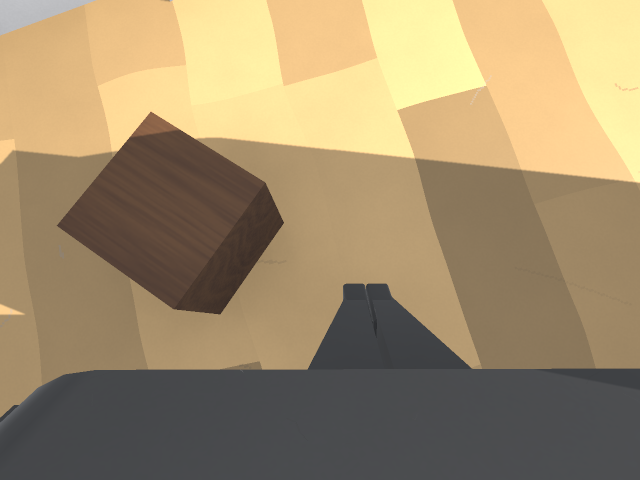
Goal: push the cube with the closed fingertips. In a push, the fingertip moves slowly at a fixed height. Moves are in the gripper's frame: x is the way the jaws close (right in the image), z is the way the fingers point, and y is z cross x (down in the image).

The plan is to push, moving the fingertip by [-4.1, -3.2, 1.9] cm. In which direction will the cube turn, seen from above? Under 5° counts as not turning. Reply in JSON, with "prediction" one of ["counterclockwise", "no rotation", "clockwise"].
{"prediction": "counterclockwise"}

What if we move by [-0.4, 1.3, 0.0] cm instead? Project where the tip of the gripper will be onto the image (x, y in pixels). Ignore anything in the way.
[351, 346]
